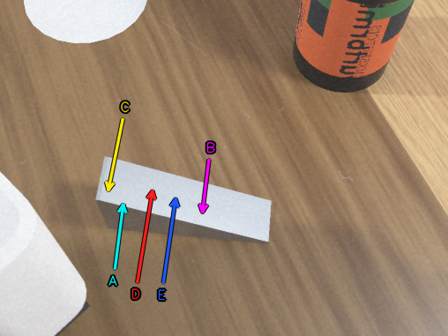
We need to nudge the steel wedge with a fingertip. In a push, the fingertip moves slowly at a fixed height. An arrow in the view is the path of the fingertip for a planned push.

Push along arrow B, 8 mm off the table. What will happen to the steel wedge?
It slides, and turns clockwise by about 35° (seen from above).
